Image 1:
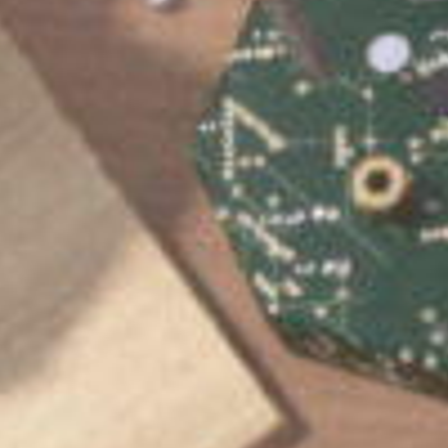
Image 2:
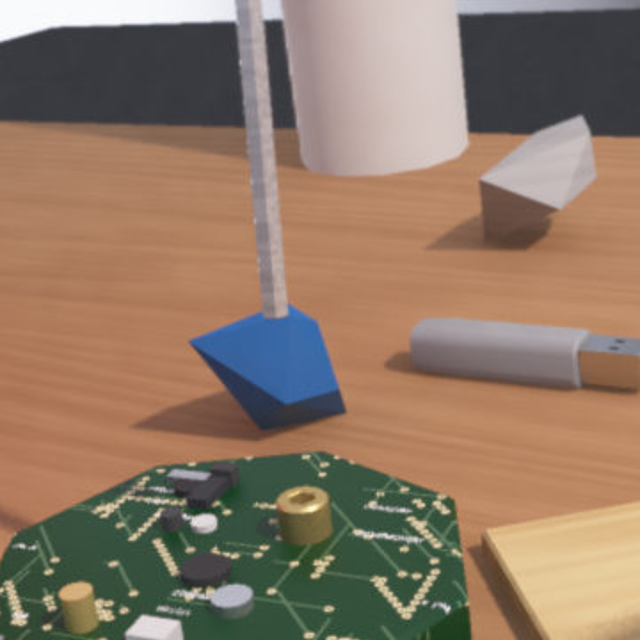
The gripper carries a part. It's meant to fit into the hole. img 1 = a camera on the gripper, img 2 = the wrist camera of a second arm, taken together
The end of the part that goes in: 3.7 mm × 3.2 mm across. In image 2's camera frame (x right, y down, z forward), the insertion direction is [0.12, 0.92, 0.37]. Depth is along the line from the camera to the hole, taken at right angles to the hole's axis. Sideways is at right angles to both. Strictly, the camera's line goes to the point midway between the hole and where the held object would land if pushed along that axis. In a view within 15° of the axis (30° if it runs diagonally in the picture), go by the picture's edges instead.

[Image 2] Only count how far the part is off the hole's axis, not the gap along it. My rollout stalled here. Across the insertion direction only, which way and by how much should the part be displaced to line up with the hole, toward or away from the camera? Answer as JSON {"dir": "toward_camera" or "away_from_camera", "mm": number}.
{"dir": "away_from_camera", "mm": 2.1}
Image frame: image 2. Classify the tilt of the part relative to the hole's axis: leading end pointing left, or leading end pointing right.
left
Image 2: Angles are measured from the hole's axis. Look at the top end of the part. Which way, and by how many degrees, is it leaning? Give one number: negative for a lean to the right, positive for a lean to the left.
-3°
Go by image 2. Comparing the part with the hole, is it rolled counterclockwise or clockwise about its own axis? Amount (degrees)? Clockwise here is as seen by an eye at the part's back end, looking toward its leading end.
Unclear from this view: probably between 24° clockwise and 6° counterclockwise. A closer look or another angle would help.
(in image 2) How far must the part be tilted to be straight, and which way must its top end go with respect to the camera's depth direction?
6 degrees, top end toward the camera
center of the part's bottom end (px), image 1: (322, 72)
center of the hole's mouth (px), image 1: (378, 181)
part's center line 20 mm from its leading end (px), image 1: (282, 8)
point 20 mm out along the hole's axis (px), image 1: (344, 114)
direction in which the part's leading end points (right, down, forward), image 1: [0.24, 0.26, 0.94]
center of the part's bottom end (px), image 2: (275, 316)
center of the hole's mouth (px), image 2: (301, 497)
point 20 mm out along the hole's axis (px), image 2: (283, 364)
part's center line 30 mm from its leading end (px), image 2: (255, 82)
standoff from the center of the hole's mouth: 27.7 mm
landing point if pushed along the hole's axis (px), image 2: (301, 505)
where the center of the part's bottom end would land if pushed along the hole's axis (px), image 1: (371, 167)
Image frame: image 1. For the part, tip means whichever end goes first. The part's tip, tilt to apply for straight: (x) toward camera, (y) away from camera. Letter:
x
